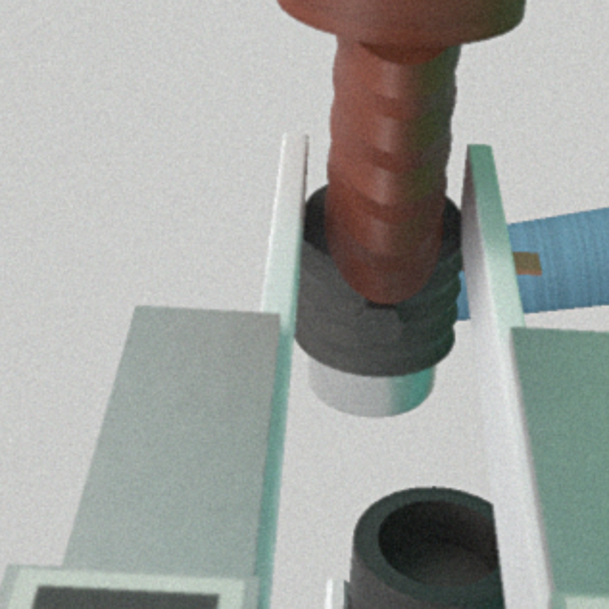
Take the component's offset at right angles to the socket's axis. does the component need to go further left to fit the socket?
no

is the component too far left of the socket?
yes

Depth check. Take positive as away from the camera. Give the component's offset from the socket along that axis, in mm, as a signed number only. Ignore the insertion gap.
-2.1

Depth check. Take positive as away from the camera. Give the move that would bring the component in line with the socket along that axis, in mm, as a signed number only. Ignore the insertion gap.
+2.1
